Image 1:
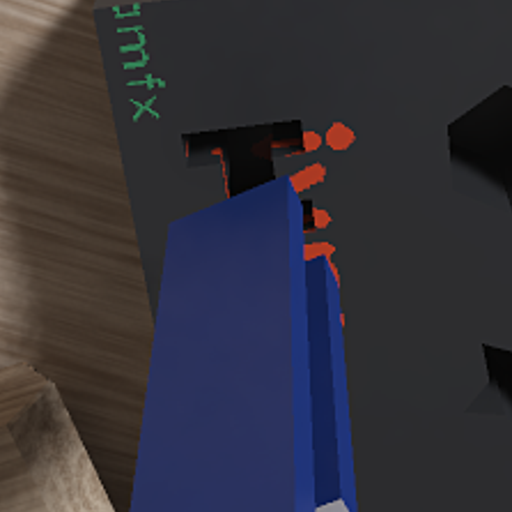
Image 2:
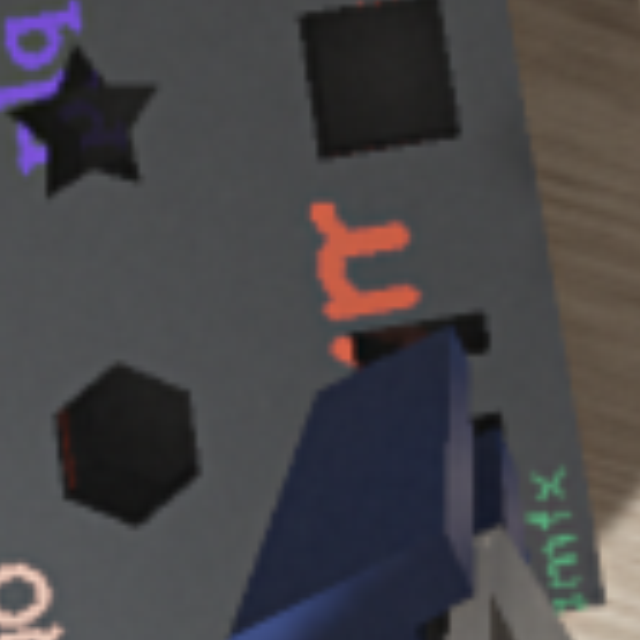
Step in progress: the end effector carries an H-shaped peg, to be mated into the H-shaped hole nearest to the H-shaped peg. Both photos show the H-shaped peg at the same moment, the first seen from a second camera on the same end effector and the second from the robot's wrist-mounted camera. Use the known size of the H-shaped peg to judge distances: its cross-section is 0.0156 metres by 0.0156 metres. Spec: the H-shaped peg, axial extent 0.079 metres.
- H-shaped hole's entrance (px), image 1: [249, 183]
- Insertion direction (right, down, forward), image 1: [-0.04, -0.51, 0.86]
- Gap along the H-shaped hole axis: 21.9 mm
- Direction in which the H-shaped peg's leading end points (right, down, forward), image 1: [-0.04, -0.51, 0.86]
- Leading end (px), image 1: [254, 253]
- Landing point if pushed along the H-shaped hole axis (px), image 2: [420, 388]
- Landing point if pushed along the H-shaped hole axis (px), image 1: [255, 187]
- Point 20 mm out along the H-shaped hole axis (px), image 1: [248, 244]
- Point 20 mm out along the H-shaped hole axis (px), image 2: [424, 431]
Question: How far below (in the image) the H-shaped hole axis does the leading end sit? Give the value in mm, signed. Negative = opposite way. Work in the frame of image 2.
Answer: -0.5
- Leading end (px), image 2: [415, 430]
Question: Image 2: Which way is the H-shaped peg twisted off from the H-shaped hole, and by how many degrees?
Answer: Counterclockwise, 16°
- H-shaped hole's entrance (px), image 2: [428, 393]
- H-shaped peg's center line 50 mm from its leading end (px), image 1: [250, 463]
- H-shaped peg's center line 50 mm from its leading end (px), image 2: [401, 571]
